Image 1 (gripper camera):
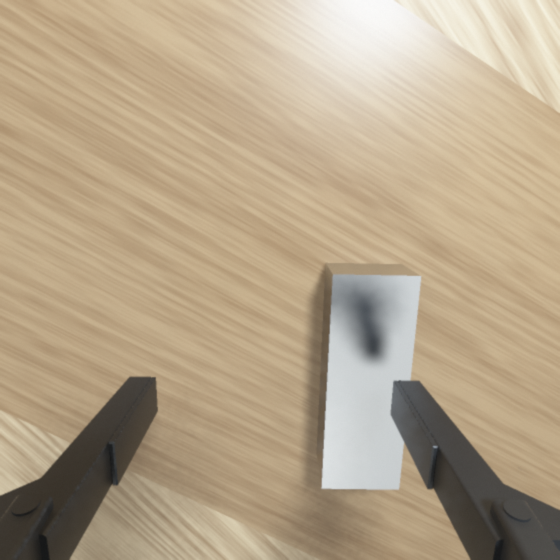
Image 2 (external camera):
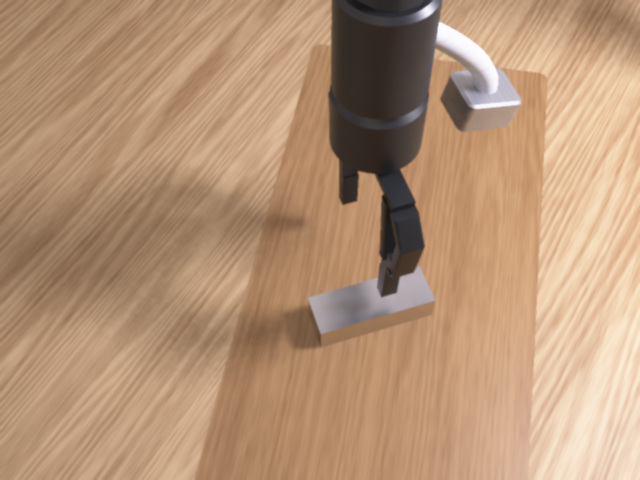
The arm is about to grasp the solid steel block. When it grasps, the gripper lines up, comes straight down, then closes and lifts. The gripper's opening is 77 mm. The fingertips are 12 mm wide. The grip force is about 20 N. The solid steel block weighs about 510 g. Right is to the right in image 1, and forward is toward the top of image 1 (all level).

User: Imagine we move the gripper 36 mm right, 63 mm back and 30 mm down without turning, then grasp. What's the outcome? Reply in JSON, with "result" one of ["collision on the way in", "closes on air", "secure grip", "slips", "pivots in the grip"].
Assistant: {"result": "closes on air"}
